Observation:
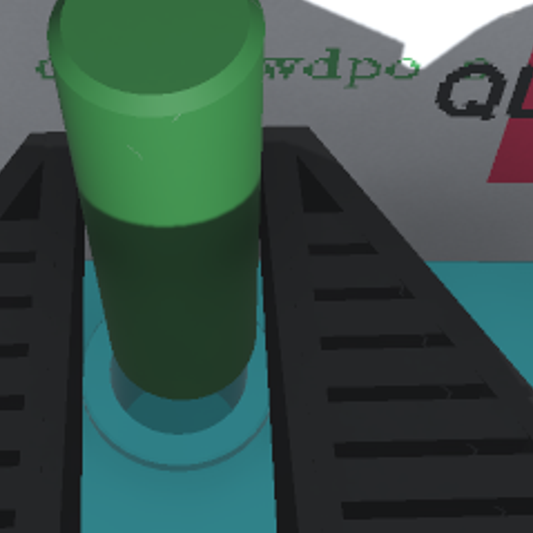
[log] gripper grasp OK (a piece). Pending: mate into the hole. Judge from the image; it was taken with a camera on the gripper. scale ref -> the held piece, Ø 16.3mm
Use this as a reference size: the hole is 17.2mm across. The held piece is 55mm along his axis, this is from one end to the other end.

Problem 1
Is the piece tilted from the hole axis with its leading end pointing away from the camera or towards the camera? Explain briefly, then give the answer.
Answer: If it were straight, the piece would be seen about 28° from end-on
It's seen about 25° from end-on
Its back end leans 28 - 25 = 3° towards the camera, so its leading end points away from the camera
Final answer: Away
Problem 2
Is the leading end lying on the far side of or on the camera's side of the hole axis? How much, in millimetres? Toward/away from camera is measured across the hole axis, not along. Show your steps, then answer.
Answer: Leading end at (183,335), hole at (178,369)
Gap along the axis ≈ 15.9 mm
Pushed straight in, it lands at (184,396)
Its miss has a component of 26.5 px towards the camera
Scale that way ≈ 7.42 px/mm
Offset = 26.5 / 7.42 = 3.6 mm
Final answer: Camera's side, 3.6 mm
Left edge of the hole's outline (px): (109,370)
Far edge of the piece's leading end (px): (182,279)
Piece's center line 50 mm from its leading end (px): (158,61)
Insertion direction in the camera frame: [0.01, 0.59, 0.81]
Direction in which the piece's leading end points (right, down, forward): [0.05, 0.55, 0.84]
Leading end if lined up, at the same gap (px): (177,307)
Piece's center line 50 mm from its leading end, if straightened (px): (179,37)
